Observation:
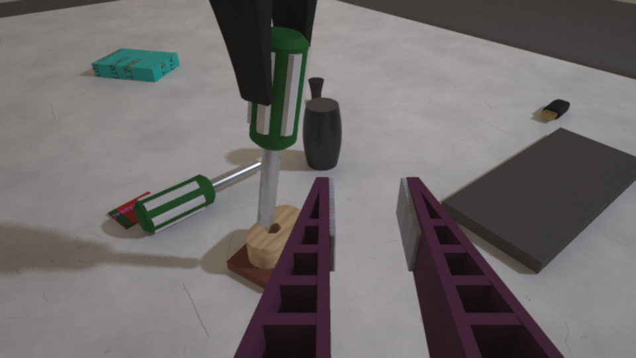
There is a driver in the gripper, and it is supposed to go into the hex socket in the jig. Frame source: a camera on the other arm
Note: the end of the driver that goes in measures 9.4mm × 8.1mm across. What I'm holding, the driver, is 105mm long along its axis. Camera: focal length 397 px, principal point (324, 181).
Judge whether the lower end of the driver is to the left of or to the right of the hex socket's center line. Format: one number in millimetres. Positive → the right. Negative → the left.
-4.0

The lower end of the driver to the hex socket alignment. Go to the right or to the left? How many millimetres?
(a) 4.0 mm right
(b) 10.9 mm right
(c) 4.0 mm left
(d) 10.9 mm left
a

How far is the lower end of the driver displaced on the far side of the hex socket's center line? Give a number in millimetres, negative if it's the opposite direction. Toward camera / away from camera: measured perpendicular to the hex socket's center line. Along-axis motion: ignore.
-9.0

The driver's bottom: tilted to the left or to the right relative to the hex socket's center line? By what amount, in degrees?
Left, 9°

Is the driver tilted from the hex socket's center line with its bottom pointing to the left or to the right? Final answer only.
Left

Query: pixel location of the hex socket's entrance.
(272, 228)

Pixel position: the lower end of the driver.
(265, 223)

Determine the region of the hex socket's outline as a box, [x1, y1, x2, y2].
[264, 222, 280, 233]

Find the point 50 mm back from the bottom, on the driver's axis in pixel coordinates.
(272, 146)

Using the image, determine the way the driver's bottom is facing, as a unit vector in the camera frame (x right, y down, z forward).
[-0.15, 0.81, 0.57]

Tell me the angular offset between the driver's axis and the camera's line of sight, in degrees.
48°

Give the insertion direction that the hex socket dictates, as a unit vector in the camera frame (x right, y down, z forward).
[0.00, 0.80, 0.60]

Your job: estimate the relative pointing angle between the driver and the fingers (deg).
9°

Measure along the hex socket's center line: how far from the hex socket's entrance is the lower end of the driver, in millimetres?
13.0 mm

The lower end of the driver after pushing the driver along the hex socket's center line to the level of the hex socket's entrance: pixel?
(267, 239)

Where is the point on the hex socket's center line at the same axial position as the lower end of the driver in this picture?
(271, 211)
